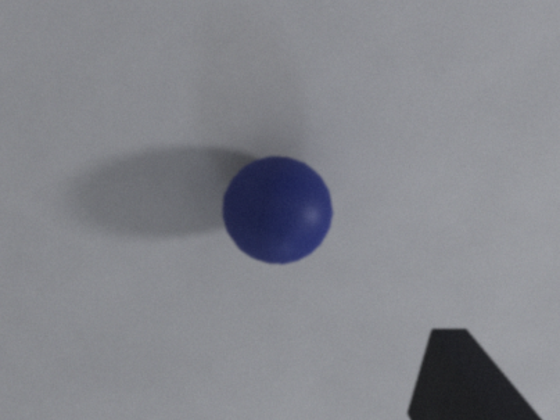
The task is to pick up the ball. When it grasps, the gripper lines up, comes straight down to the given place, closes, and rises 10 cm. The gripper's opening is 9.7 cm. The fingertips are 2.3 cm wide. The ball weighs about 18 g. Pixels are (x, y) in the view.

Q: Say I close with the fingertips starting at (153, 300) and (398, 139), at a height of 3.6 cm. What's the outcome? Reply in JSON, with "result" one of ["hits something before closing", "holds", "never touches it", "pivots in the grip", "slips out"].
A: {"result": "slips out"}
